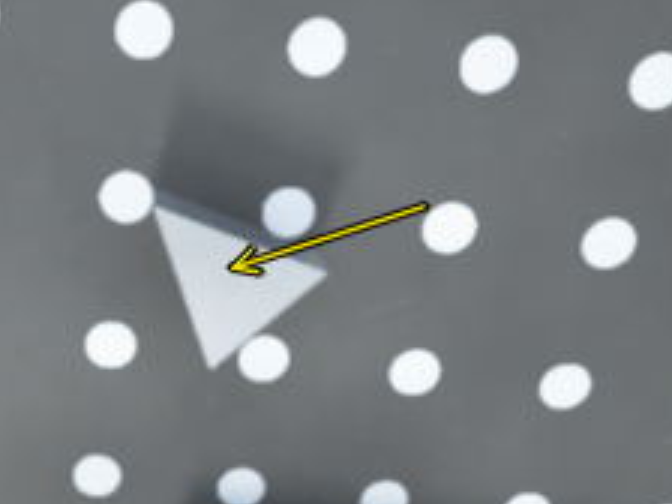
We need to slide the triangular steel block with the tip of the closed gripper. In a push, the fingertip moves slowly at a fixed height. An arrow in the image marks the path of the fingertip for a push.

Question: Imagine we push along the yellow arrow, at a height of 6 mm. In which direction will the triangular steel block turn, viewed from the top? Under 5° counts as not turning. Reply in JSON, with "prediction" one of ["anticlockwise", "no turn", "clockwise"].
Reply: {"prediction": "clockwise"}
